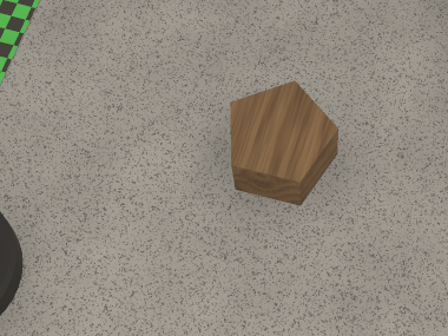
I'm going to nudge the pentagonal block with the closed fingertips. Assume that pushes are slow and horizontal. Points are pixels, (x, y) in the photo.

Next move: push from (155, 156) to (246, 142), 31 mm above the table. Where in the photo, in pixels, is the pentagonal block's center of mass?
(279, 144)

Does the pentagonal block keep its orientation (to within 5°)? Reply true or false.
true
